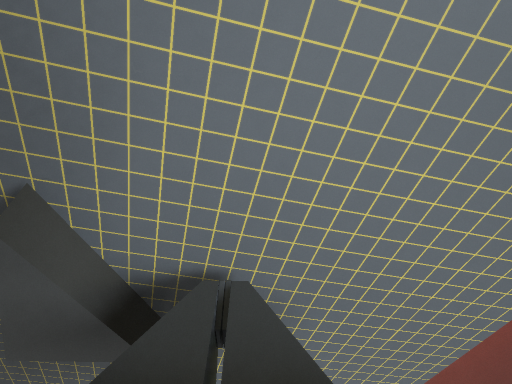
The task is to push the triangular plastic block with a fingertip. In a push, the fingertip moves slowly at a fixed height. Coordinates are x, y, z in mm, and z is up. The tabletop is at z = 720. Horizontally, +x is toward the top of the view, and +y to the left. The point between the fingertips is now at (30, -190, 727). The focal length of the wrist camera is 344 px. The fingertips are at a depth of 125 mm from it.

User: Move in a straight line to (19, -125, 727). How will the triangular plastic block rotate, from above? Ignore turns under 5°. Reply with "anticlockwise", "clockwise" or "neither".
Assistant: clockwise
